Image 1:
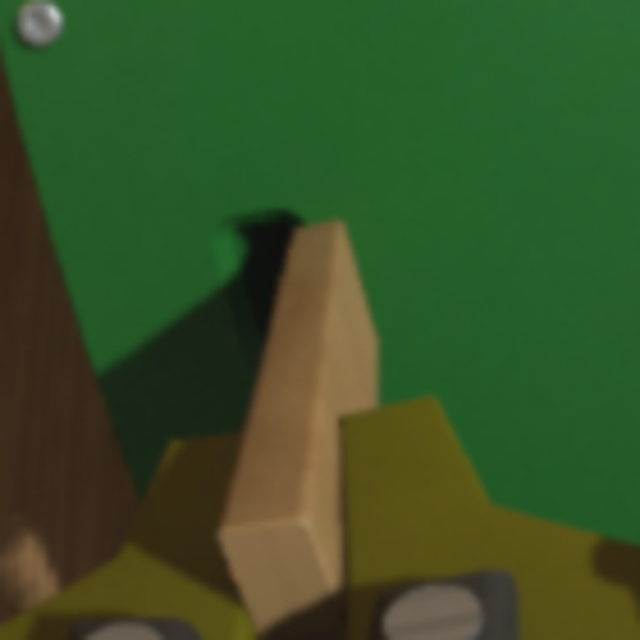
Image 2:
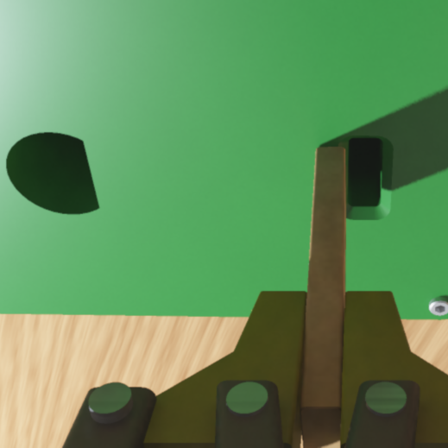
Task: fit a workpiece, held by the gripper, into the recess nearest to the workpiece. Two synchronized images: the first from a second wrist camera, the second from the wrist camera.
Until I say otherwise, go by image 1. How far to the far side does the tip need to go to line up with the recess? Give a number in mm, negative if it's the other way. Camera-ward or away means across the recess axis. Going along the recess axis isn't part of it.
1.9
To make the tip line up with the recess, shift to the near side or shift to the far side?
far side
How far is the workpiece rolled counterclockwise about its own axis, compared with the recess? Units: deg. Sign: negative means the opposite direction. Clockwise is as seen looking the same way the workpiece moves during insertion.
1
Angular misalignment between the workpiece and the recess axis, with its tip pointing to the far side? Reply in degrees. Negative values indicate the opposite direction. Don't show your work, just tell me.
0
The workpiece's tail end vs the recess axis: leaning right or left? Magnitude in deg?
left, 1°
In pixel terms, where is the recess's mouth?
(276, 298)
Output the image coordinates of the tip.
(335, 290)
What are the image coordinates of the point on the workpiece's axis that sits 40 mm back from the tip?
(309, 526)
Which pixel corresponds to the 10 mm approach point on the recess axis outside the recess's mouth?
(268, 342)
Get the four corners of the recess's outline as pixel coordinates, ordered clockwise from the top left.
(226, 233), (287, 222), (326, 360), (266, 370)
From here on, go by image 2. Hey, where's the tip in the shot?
(331, 179)
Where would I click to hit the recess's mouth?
(364, 179)
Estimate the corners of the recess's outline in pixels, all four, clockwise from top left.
(347, 143), (383, 144), (380, 213), (347, 212)
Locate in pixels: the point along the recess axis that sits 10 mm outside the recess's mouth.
(364, 218)
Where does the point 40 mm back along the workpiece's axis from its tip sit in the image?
(324, 376)
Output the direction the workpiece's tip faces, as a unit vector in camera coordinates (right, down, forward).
[-0.01, -0.59, 0.81]
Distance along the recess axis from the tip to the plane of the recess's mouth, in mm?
0.2 mm
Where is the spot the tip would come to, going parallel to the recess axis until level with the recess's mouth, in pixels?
(331, 178)
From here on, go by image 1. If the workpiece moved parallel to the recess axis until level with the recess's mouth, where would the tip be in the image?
(335, 289)
